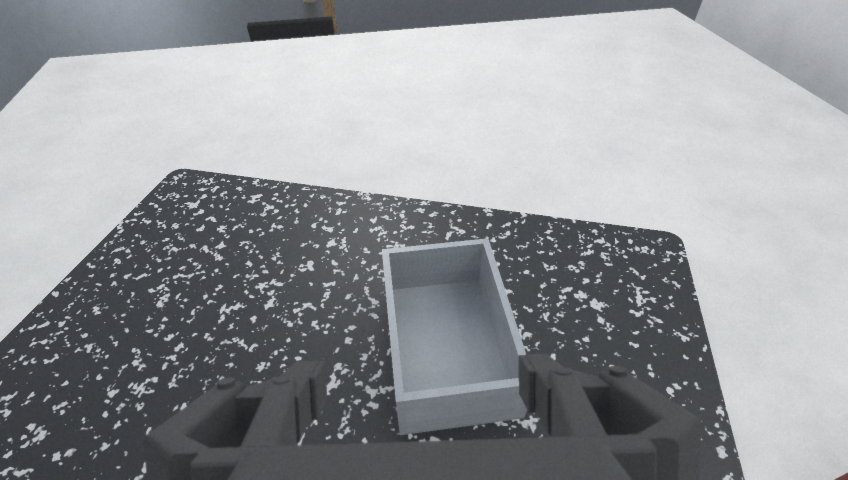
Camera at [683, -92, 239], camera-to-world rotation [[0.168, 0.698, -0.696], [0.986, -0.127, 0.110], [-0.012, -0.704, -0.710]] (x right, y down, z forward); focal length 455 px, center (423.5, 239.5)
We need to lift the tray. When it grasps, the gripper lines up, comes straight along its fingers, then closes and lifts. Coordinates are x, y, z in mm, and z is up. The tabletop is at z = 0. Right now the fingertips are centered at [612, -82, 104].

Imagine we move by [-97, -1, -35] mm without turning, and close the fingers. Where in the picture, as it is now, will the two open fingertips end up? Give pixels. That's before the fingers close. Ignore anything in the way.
[332, 244] and [450, 241]

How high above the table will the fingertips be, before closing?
69 mm

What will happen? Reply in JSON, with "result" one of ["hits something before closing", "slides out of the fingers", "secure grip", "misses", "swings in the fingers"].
{"result": "misses"}
